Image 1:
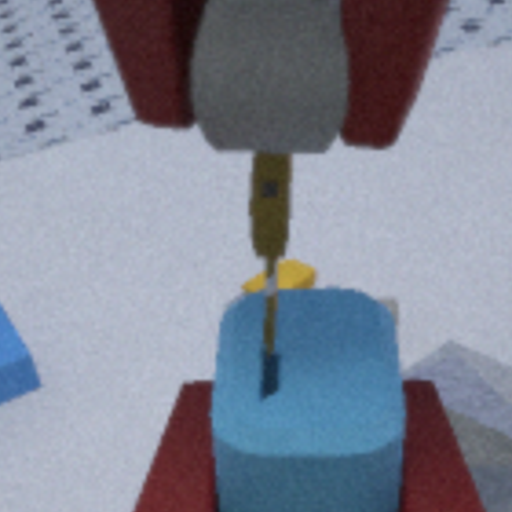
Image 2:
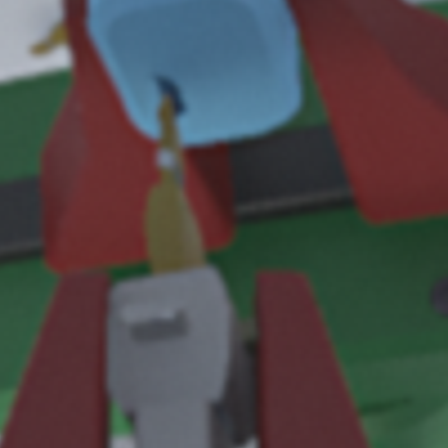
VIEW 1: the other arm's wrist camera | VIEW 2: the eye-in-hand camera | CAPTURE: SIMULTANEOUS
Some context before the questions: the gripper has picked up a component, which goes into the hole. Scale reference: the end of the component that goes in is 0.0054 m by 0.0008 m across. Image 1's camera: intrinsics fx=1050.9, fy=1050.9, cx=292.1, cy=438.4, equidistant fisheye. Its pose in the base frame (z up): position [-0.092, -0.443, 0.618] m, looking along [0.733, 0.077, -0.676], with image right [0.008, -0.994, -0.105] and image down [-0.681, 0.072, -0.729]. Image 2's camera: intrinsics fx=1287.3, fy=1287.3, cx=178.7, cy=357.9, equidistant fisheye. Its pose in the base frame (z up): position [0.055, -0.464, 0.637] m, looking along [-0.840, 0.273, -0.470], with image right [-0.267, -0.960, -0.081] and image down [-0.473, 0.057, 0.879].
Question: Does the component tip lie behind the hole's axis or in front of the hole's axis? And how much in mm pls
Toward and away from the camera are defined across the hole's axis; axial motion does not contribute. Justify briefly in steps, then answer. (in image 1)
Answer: Image 1: tip at (270, 348), hole at (270, 372)
Image 2: tip at (169, 102), hole at (172, 99)
Let g be the gap along the axis, d the offset away from image 1's camera, and s the offset to the right in image 1
s ≈ 0.1 mm
In image 1 it looks 1.9 mm out along the axis: 0.77 g + 0.64 d = 1.9
In image 2 it looks 0.3 mm out along the axis: 0.76 g - 0.61 d - 0.2 s = 0.3
Solving: g = 1.4 mm, d = 1.3 mm
Final answer: 1.3 mm behind
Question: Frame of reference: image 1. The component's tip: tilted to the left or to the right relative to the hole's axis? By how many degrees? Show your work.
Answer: Tip at (270, 348)
20 mm back along its center line: (272, 125)
If it were straight, that would be at (262, 125)
The difference has a component of 9.9 px to the right
At about 14.46 px/mm, that's 9.9 / 14.46 = 0.7 mm
Its back end leans asin(0.7 / 20) = 2° that way, so its tip points to the left
Final answer: 2 degrees left
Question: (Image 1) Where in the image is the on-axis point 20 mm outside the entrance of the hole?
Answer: (261, 151)
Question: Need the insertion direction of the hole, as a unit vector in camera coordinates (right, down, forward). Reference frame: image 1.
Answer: [0.02, 0.72, 0.69]
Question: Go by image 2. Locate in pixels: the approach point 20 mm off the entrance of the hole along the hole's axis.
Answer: (173, 295)
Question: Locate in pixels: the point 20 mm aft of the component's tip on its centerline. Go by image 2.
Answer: (179, 301)
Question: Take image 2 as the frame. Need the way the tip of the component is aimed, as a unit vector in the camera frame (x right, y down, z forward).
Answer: [-0.04, -0.87, 0.48]
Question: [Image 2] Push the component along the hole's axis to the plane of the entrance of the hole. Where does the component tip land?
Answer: (169, 89)
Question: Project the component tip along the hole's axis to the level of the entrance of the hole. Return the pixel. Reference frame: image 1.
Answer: (271, 362)
